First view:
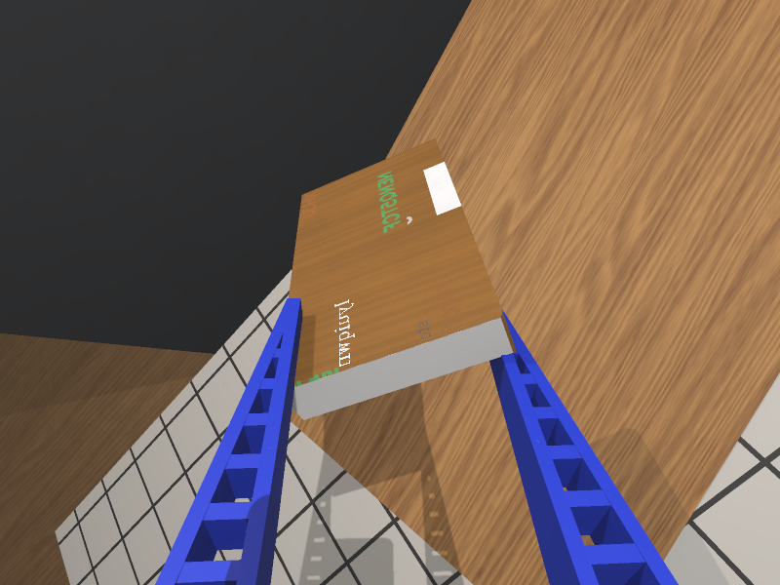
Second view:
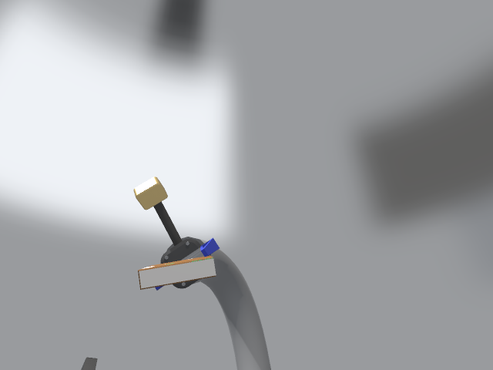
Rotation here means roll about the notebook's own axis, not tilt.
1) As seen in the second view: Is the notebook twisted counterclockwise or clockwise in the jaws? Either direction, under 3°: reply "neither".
Clockwise
